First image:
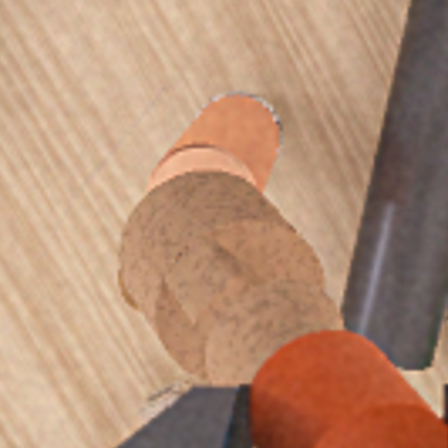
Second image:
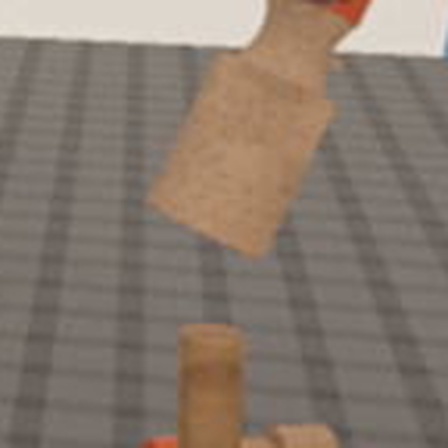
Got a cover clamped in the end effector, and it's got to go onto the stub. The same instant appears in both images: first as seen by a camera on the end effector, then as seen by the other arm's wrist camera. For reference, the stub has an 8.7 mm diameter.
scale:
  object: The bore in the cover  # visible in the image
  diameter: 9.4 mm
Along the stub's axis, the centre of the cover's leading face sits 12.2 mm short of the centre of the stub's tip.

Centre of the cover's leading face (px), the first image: (198, 246)
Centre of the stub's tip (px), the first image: (155, 279)
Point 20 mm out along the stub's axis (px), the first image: (131, 320)
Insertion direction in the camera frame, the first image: [0.02, -0.24, 0.97]
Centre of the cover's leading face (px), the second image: (204, 230)
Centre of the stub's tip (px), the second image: (212, 333)
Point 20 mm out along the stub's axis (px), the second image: (217, 194)
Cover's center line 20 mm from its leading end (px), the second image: (264, 104)
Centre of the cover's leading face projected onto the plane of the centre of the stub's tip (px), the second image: (201, 312)
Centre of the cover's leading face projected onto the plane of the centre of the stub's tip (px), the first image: (209, 226)

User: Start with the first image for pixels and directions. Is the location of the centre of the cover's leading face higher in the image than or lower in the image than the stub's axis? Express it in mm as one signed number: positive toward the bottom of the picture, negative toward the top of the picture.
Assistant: -6.2

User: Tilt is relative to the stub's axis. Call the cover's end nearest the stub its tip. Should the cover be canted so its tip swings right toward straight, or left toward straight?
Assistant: Right

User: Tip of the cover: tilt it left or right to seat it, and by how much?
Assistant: Right by 22.3°

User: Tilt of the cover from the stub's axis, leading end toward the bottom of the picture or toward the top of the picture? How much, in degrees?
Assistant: 12.1° up

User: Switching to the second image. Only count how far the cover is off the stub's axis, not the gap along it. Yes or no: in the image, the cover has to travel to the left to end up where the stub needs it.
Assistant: No

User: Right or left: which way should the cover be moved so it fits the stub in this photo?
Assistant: right

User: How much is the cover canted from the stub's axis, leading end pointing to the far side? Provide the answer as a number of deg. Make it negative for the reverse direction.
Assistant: -12.4
